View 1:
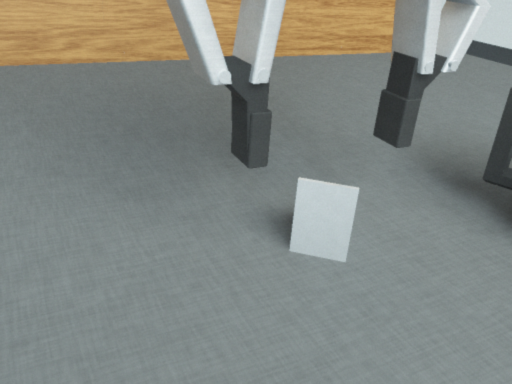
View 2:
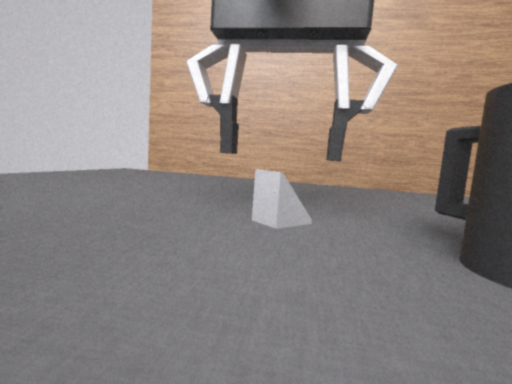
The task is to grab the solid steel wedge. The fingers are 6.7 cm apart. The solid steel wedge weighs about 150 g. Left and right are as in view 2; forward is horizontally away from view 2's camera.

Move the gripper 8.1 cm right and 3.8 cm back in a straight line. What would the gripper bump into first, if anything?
The mug
